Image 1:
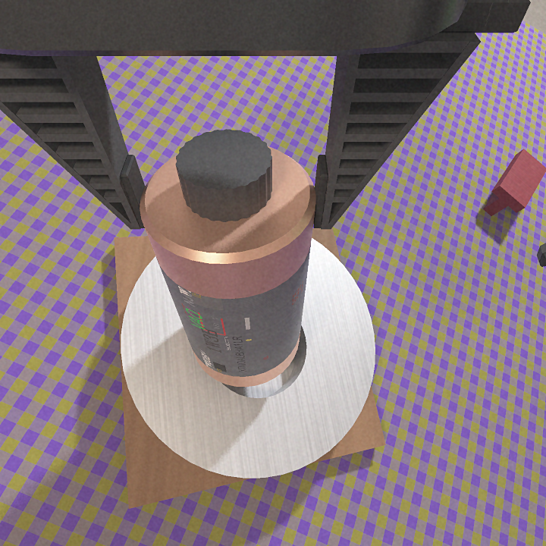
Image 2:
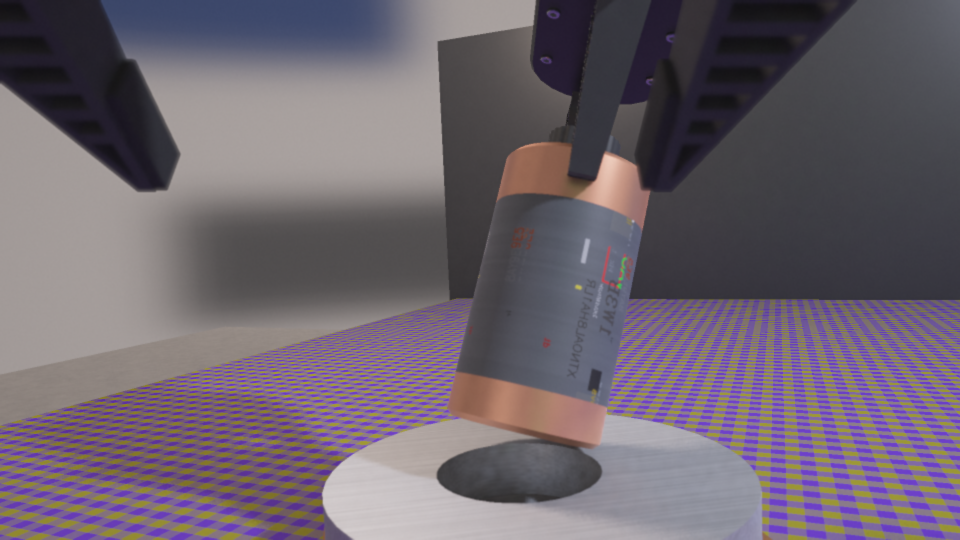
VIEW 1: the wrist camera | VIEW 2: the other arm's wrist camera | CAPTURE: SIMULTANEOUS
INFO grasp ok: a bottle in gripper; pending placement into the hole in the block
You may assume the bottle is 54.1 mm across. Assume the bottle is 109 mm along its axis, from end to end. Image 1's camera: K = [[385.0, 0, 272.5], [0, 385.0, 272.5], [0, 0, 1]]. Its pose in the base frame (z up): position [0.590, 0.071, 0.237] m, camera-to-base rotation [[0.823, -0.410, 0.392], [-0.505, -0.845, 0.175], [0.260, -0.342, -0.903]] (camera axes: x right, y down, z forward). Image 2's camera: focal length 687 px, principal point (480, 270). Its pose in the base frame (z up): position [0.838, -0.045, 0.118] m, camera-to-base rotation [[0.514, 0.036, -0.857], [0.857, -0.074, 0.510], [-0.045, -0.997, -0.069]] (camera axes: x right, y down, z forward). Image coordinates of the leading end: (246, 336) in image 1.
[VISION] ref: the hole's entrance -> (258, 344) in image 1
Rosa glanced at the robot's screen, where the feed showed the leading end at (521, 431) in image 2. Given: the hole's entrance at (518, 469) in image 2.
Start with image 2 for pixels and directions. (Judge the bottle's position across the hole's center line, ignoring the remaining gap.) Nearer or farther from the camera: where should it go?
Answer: nearer

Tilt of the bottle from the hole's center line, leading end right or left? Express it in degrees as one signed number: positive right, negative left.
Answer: -15

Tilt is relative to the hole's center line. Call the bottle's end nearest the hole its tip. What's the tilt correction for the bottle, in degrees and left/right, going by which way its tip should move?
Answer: 15° right

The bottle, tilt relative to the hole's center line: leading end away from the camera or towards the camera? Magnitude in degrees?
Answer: 16 degrees towards

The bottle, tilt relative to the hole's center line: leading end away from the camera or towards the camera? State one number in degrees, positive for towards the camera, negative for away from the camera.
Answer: +16
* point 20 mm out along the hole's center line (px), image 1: (267, 337)
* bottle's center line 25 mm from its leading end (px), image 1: (242, 311)
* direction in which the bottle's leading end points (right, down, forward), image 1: [0.00, 0.59, 0.81]
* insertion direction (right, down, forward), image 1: [-0.26, 0.34, 0.90]
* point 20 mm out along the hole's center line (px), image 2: (516, 411)
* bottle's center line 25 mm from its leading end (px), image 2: (536, 361)
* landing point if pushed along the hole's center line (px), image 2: (522, 460)
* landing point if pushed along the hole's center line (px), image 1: (242, 340)
